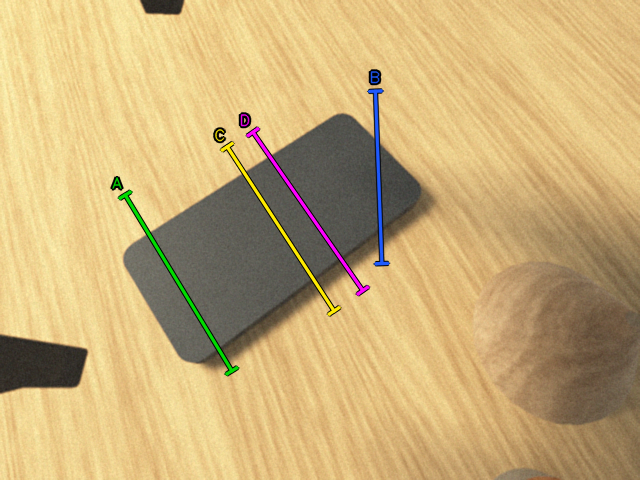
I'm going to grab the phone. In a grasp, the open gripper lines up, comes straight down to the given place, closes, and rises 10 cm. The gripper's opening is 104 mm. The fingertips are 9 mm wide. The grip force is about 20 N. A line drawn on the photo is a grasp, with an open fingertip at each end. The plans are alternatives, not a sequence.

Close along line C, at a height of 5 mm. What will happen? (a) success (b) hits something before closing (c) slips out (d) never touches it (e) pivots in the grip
a

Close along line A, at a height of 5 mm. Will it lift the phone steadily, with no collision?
Yes.

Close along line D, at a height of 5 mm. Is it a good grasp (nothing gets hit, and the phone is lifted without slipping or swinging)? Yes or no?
Yes
